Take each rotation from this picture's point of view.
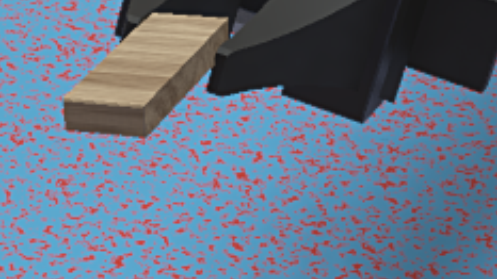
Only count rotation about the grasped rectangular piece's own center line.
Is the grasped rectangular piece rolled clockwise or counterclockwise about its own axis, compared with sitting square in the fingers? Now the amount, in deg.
Counterclockwise, 15°
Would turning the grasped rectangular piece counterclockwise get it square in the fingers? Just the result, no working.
No
